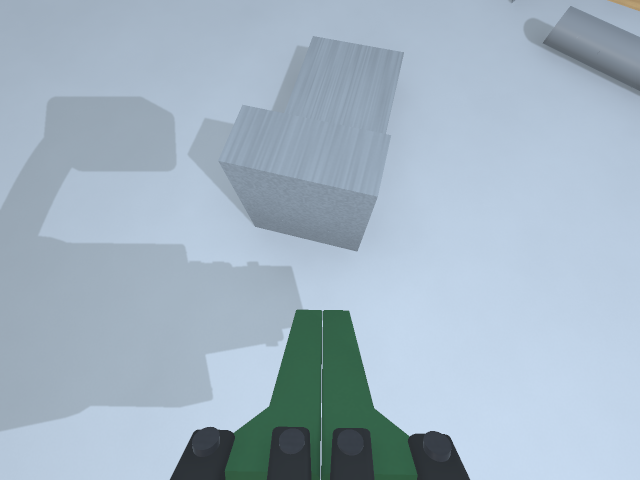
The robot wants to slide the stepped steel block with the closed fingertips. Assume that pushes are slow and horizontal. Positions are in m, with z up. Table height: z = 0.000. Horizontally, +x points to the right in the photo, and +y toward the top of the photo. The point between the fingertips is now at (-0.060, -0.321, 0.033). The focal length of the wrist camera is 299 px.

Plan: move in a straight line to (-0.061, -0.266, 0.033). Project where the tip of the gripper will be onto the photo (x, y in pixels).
(320, 199)

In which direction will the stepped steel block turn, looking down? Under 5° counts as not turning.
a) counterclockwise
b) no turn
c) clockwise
b

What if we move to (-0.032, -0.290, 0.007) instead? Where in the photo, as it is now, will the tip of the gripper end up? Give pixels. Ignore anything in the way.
(381, 270)

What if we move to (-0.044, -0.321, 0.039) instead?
(370, 338)

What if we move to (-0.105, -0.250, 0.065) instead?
(185, 110)

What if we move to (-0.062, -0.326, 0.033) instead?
(317, 354)

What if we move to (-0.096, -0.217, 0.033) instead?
(245, 106)

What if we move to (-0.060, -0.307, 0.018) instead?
(322, 304)
